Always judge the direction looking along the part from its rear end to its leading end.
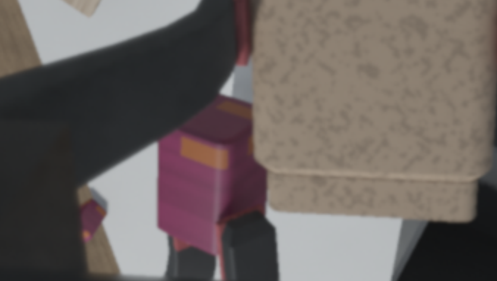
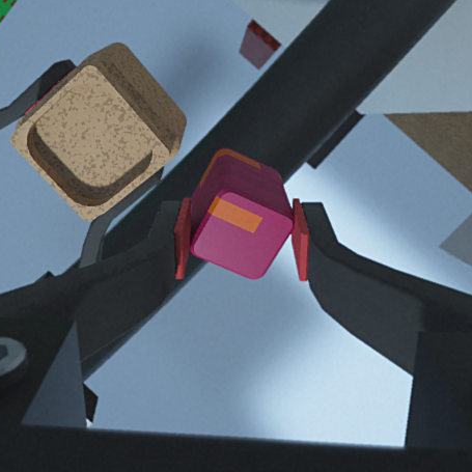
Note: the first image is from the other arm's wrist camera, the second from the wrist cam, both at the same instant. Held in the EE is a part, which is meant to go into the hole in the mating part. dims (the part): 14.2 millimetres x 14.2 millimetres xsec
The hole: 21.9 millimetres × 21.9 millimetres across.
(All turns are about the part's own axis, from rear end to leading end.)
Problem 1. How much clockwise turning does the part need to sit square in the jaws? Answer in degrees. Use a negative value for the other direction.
-28
